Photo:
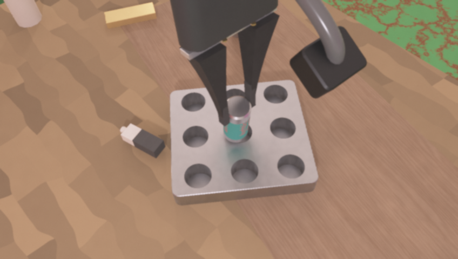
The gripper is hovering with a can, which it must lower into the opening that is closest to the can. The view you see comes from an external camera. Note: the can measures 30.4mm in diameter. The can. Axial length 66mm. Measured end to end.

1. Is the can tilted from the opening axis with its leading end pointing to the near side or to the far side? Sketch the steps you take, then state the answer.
Leading end at (235, 132)
50 mm back along its center line: (237, 113)
If it were straight, that would be at (234, 108)
The difference has a component of 5.1 px to the near side
At about 0.7 px/mm, that's 5.1 / 0.7 = 7.3 mm
Its top leans asin(7.3 / 50) = 8° that way, so its leading end points to the far side
=> Far side
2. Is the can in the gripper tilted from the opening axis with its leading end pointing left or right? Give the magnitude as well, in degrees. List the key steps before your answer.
Leading end at (235, 132)
50 mm back along its center line: (237, 113)
If it were straight, that would be at (234, 108)
The difference has a component of 2.5 px right
At about 0.87 px/mm, that's 2.5 / 0.87 = 2.9 mm
Its top leans asin(2.9 / 50) = 3° that way, so its leading end points left
=> Left, 3 degrees
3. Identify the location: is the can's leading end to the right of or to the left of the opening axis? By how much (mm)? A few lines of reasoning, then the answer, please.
Leading end at (235, 132), opening at (239, 132)
Gap along the axis ≈ 2.2 mm
Pushed straight in, it lands at (235, 133)
Its miss has a component of 4.0 px left
Scale that way ≈ 0.79 px/mm
Offset = 4.0 / 0.79 = 5.1 mm
=> Left, 5.1 mm
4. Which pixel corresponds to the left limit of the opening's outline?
(226, 132)
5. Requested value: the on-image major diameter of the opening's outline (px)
26 px
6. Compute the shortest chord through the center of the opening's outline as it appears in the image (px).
21 px
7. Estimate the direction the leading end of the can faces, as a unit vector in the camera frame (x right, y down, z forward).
[-0.03, 0.43, 0.90]
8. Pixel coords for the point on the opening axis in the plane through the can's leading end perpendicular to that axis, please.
(239, 131)
